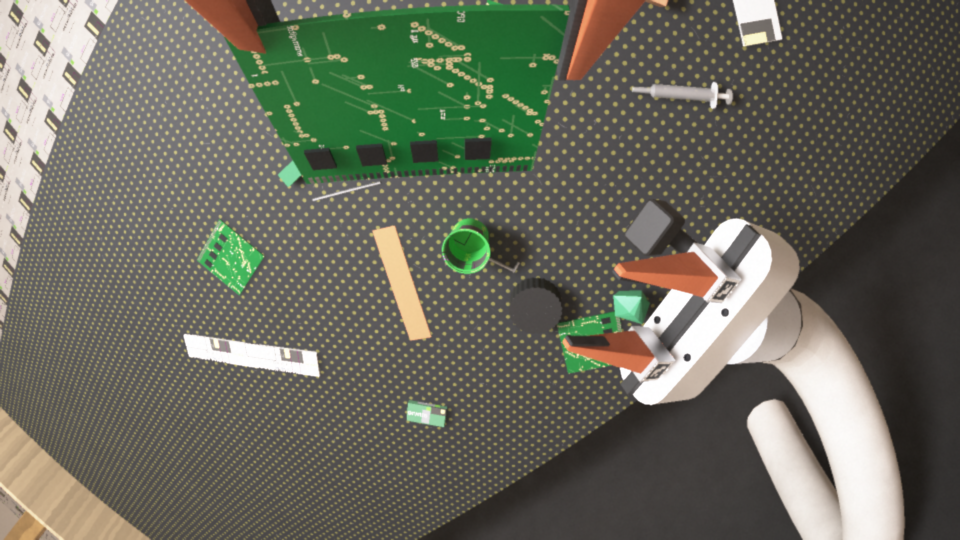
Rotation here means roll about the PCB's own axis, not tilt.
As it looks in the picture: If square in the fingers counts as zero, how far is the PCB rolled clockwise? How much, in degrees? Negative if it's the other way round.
-5

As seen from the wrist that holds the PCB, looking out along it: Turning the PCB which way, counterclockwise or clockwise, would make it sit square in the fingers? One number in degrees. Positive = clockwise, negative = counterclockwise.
5

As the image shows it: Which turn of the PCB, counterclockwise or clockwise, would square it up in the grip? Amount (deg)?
clockwise, 5 deg
